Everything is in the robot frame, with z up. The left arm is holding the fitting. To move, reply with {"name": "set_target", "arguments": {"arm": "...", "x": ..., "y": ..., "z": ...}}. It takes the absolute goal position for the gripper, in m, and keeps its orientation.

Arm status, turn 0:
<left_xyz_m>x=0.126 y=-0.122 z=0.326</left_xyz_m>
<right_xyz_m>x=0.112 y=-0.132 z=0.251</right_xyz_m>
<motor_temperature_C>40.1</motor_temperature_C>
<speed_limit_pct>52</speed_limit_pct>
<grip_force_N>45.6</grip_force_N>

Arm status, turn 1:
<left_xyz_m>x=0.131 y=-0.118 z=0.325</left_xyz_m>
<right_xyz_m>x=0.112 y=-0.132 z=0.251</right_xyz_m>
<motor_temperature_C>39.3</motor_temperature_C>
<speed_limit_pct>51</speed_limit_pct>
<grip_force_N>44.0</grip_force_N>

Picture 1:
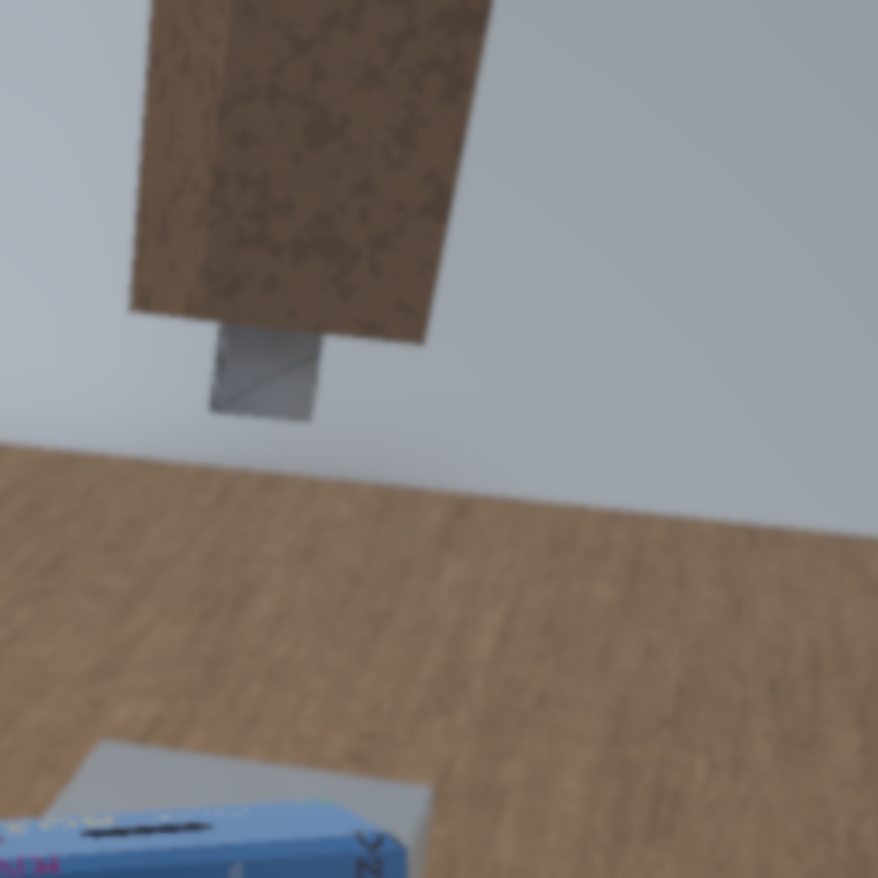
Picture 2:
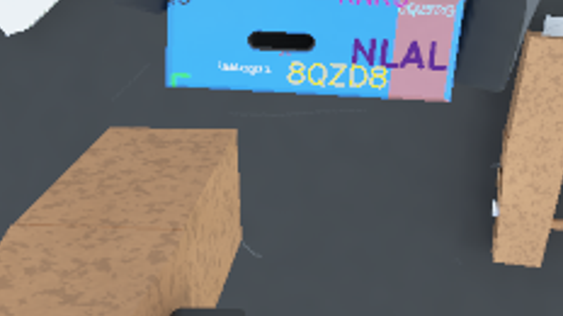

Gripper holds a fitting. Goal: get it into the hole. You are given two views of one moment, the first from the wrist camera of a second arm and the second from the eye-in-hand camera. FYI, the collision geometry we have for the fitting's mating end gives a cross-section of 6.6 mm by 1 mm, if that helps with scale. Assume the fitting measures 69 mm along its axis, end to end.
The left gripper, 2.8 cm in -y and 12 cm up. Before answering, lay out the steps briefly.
Now at x=0.131 y=-0.118 z=0.325
Move by x=0.000 y=-0.028 z=0.120
x: 0.131 + 0.000 = 0.131
y: -0.118 - 0.028 = -0.146
z: 0.325 + 0.120 = 0.445
So: {"name": "set_target", "arguments": {"arm": "left", "x": 0.131, "y": -0.146, "z": 0.445}}
